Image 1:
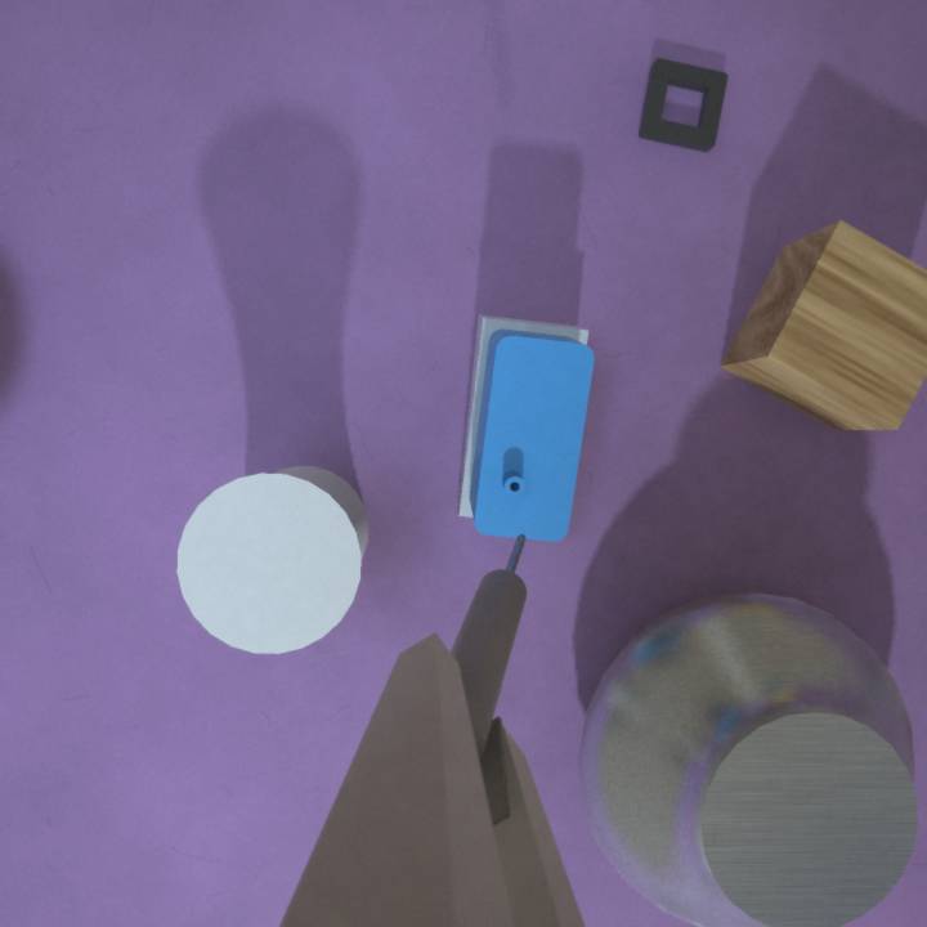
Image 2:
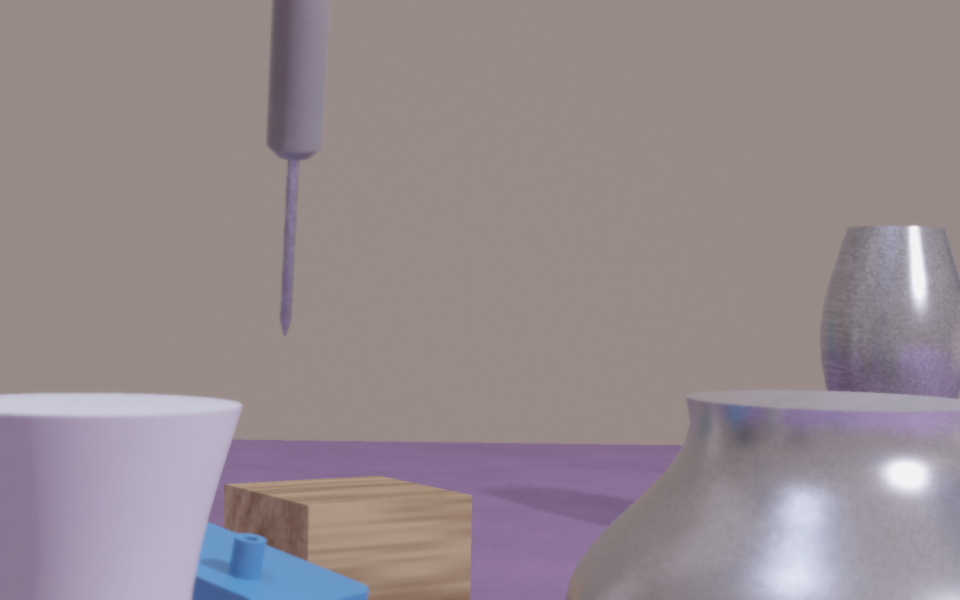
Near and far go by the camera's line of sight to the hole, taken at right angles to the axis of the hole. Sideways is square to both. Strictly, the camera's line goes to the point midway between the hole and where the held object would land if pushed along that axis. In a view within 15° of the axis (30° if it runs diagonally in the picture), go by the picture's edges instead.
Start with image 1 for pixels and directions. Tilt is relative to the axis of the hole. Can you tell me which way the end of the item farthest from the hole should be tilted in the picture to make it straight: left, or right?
Right
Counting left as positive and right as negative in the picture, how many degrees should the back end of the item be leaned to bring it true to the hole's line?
-13°
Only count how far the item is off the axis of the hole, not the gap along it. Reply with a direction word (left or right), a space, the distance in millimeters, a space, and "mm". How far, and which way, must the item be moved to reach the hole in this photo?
right 3 mm
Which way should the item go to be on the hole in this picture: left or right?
right
